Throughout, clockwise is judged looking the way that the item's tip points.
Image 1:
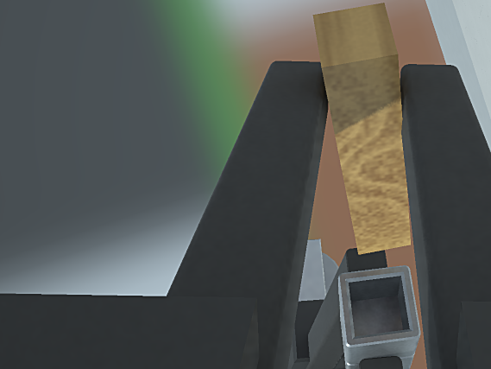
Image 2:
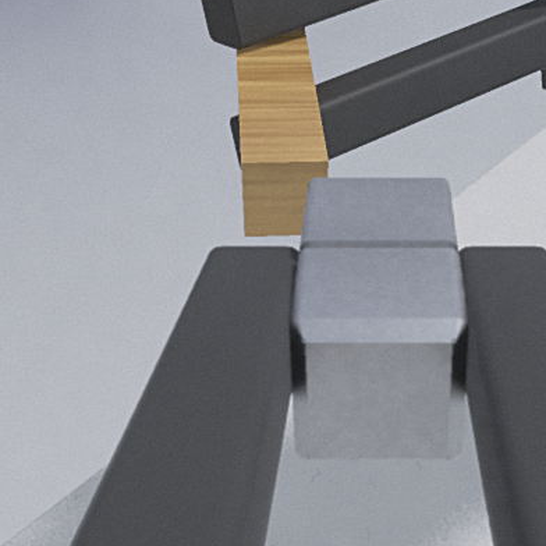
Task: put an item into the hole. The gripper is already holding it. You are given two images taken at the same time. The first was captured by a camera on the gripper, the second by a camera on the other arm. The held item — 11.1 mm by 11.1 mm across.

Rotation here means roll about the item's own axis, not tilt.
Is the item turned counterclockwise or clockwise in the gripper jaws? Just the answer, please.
Counterclockwise

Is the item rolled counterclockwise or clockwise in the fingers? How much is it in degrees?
10° counterclockwise
